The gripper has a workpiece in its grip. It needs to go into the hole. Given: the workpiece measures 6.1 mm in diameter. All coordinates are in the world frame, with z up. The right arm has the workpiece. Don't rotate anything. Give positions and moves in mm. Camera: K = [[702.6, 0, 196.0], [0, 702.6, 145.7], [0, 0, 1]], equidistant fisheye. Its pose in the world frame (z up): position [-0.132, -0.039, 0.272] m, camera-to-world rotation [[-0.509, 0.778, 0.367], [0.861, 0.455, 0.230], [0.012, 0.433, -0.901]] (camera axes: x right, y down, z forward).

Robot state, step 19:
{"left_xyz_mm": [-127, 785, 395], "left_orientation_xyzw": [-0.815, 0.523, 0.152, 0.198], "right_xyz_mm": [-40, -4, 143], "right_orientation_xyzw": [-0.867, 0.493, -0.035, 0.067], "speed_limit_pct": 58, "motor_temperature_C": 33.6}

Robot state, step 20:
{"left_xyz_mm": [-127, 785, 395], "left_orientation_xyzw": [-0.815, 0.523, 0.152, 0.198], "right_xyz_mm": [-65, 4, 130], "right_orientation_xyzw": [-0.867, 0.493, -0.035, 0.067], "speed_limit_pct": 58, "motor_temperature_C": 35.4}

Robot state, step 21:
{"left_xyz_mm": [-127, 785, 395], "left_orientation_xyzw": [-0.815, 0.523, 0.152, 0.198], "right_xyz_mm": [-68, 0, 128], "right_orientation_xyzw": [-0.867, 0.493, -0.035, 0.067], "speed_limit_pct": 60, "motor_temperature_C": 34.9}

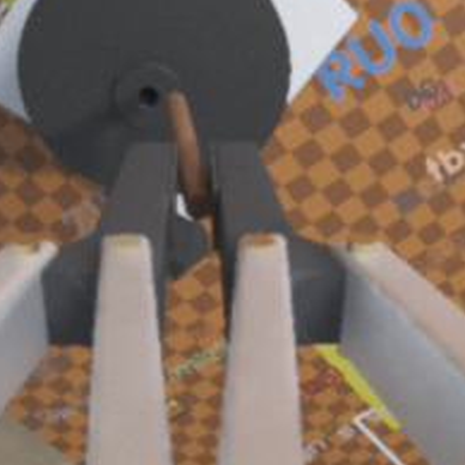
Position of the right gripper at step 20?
[-65, 4, 130]
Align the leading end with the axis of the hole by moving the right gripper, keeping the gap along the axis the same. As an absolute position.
[-61, -5, 128]
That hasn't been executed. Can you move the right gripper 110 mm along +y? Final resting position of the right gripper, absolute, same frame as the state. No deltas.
[-68, 110, 128]
